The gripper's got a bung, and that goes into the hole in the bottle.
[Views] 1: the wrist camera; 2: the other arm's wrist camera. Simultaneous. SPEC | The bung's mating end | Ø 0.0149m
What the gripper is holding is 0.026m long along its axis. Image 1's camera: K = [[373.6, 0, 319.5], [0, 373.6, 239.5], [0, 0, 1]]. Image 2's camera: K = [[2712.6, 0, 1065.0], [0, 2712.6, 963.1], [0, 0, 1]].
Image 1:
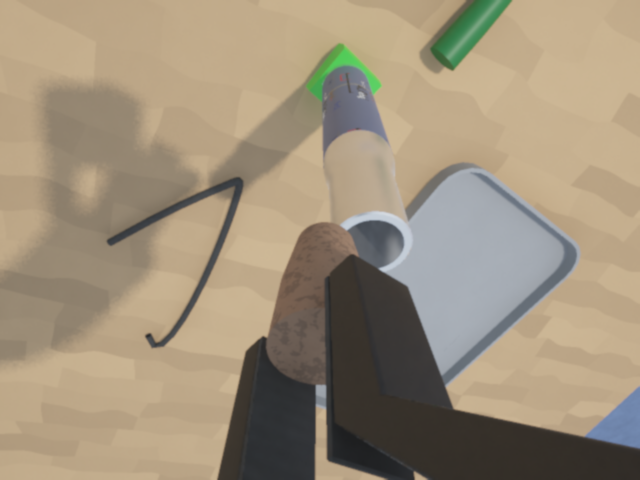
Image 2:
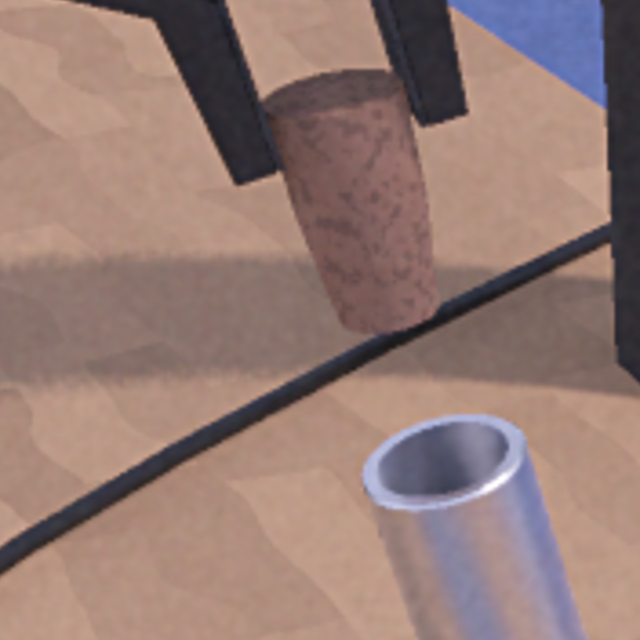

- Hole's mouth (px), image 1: (371, 246)
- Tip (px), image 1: (325, 246)
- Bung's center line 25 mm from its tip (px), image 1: (322, 344)
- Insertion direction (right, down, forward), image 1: [0.00, -0.63, 0.77]
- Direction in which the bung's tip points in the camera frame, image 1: [0.03, -0.54, 0.84]
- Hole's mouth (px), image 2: (442, 458)
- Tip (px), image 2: (389, 313)
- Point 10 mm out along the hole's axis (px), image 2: (417, 383)
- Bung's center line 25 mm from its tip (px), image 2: (334, 101)
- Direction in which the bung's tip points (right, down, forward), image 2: [0.09, 0.80, 0.60]
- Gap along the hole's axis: 12 mm
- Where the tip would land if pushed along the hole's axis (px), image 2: (418, 399)
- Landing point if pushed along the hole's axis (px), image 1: (324, 213)

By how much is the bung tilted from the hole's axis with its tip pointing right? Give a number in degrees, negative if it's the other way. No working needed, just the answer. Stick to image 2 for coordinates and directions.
-4

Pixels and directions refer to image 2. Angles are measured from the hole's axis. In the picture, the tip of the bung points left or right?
left

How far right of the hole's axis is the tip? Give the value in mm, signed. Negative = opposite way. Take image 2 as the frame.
0

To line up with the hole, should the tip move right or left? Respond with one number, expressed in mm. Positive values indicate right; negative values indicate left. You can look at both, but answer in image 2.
0

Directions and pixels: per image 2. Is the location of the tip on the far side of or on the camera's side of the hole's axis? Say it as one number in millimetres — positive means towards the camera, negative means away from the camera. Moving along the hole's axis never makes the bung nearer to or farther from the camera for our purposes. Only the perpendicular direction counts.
-15

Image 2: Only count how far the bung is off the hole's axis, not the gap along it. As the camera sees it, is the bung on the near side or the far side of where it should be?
the far side

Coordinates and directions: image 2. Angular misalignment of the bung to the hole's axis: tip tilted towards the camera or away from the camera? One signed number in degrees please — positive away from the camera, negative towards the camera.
-6
